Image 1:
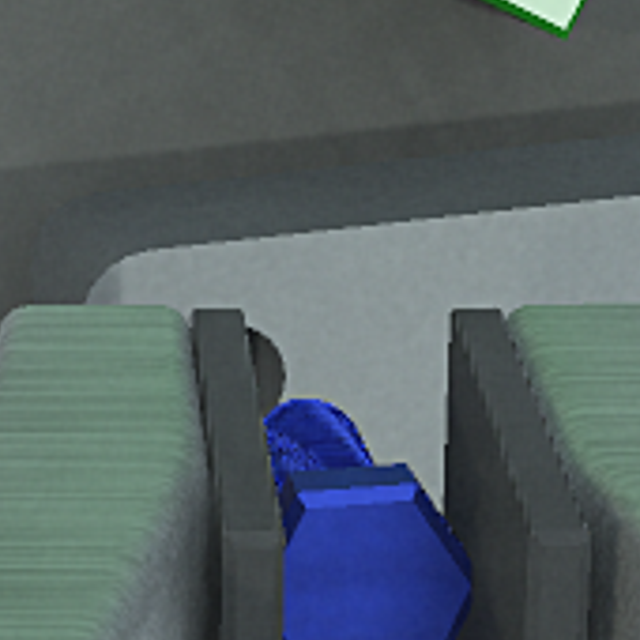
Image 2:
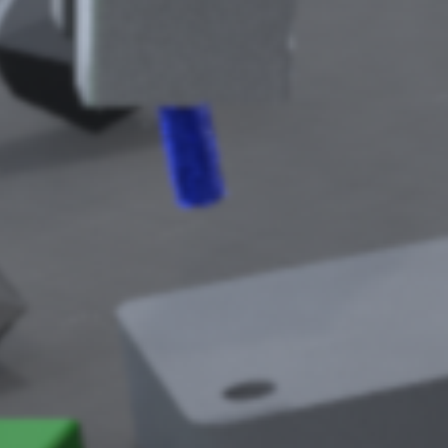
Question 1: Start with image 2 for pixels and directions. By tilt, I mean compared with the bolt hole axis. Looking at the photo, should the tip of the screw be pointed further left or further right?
It should be pointed further left.

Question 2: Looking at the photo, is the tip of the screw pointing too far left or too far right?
It's pointing too far right.

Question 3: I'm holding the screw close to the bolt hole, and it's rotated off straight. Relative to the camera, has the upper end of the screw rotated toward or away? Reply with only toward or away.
toward

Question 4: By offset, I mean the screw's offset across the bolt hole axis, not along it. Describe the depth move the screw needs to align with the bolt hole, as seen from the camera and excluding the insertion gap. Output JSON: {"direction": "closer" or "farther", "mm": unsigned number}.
{"direction": "farther", "mm": 2.0}

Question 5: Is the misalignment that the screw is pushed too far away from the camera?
No

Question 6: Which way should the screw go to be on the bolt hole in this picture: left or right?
right

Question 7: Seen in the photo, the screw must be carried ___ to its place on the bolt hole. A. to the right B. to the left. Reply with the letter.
A
